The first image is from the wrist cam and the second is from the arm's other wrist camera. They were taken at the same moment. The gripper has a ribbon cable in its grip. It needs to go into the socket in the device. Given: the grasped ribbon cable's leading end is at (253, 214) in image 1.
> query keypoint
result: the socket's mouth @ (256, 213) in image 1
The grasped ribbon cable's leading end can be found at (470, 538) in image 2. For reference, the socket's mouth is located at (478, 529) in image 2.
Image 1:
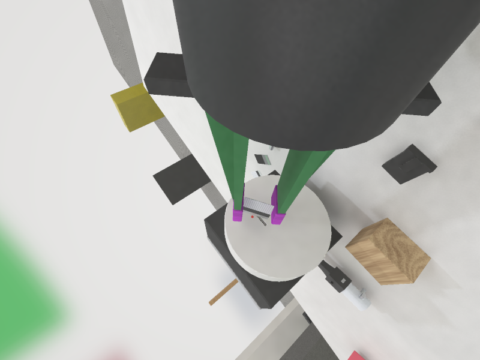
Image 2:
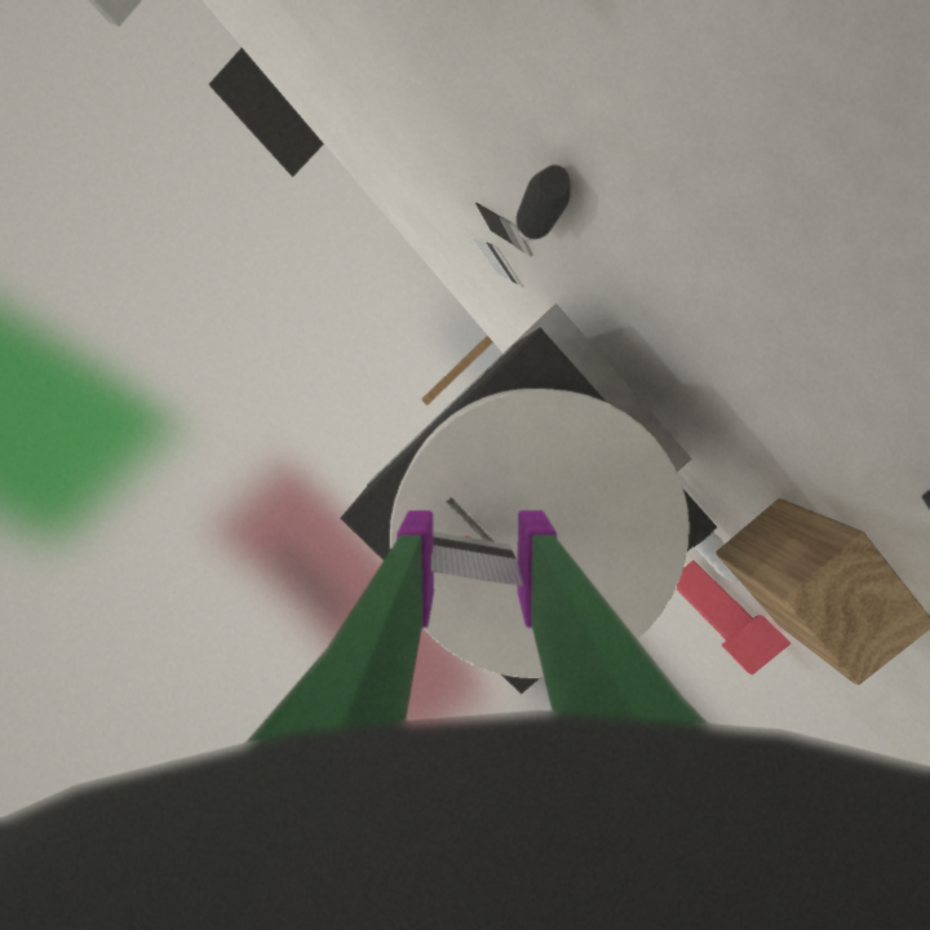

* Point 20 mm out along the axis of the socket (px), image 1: (260, 203)
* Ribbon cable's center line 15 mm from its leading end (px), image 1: (257, 207)
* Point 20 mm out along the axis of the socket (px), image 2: (482, 555)
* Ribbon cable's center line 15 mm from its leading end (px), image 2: (475, 560)
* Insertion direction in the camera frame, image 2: [-0.02, -0.17, 0.99]
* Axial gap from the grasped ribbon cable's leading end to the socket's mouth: 2.3 mm
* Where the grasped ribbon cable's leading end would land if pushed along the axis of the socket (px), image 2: (470, 536)
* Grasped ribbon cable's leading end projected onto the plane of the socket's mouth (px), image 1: (253, 215)

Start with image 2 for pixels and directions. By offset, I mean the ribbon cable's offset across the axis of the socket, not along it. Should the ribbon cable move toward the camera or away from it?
toward

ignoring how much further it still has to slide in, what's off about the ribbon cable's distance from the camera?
it's too far

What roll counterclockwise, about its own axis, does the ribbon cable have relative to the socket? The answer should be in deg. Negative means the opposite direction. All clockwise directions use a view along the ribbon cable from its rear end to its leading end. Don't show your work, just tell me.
35

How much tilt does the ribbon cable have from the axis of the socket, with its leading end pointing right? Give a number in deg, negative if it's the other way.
-3

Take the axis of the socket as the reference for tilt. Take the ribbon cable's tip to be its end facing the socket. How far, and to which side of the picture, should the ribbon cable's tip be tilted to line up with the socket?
3° to the right

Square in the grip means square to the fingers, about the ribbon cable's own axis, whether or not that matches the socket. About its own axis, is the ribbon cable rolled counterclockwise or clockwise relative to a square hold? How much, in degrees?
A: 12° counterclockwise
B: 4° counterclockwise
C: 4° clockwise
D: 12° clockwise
D
